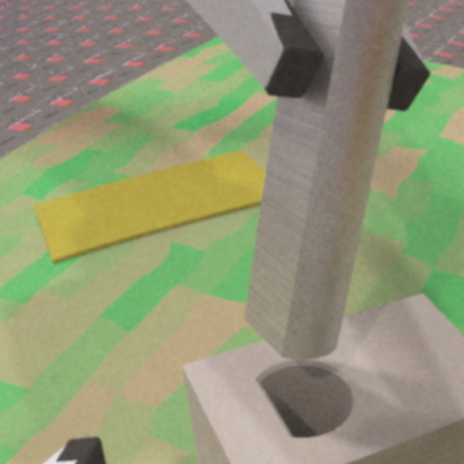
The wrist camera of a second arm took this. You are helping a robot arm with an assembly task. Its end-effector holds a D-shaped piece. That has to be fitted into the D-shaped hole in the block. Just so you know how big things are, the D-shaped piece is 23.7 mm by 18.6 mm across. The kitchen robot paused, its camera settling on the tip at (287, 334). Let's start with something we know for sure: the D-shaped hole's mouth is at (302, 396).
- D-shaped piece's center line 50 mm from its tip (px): (325, 121)

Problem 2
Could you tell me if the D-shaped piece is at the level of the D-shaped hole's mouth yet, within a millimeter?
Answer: No
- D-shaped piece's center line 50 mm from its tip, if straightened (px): (285, 135)
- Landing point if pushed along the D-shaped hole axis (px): (288, 376)

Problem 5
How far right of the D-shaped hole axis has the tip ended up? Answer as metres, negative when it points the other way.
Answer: -0.0034

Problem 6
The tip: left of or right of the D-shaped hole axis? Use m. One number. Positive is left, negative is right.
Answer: 0.0034

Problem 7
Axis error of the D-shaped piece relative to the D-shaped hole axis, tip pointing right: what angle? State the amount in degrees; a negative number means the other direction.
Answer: -9

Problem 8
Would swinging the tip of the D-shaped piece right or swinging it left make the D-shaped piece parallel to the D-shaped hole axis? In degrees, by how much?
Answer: Right, 9°

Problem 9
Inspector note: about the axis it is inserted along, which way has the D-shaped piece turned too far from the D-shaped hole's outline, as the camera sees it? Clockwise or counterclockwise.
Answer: counterclockwise

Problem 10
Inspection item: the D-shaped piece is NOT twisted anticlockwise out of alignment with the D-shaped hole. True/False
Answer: False

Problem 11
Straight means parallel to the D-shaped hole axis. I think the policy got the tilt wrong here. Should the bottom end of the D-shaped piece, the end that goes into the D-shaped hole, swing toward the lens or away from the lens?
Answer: away

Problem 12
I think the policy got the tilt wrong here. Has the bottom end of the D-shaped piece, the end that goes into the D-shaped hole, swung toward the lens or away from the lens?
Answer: toward

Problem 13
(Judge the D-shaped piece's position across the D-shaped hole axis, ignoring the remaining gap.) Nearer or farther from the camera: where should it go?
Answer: nearer

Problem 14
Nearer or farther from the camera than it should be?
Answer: farther
